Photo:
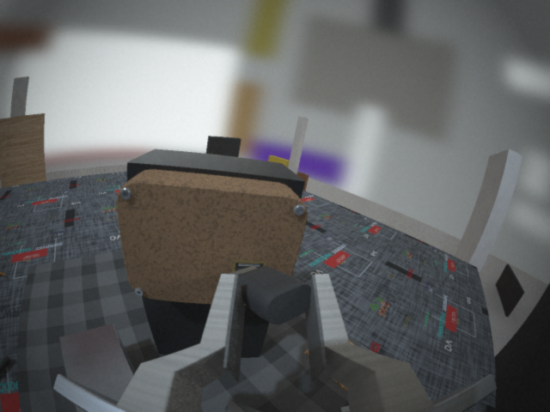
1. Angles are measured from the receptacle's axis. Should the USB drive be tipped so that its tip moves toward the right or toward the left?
Its tip should move toward the right.

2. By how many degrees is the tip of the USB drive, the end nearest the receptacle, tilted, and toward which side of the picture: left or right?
21° to the left

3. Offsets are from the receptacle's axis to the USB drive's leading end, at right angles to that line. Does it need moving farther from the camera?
Yes.

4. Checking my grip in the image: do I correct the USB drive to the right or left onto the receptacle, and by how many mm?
Right, 3.9 mm

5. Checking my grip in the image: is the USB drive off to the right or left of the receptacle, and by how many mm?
Left, 3.9 mm

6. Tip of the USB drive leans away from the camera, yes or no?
Yes

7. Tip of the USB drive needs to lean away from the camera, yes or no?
No

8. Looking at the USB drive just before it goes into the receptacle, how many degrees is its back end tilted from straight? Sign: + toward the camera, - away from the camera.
+20°

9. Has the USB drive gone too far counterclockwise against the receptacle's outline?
Yes

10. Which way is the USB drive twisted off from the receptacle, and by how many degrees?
Counterclockwise, 12°

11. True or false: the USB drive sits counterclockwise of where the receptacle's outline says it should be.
True.
